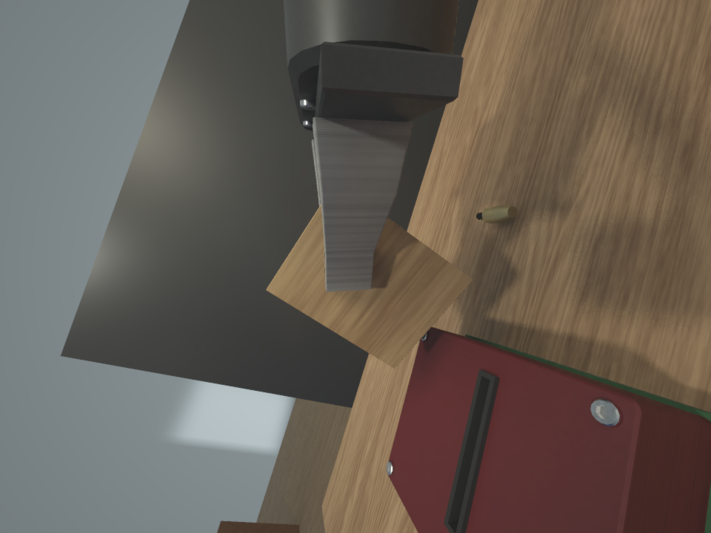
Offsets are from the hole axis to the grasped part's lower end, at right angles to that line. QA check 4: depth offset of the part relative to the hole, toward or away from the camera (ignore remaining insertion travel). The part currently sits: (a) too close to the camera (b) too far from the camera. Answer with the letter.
b

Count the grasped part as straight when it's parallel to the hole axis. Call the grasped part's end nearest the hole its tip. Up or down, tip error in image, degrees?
Down 16.3°

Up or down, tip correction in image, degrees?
Up 16.3°

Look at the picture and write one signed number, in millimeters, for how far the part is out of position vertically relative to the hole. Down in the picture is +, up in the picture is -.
-42.9 mm

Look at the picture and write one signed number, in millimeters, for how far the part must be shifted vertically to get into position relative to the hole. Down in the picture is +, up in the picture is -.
+42.9 mm

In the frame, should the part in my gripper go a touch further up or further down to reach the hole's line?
down

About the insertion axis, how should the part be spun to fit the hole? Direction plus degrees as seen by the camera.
CCW 23.5°
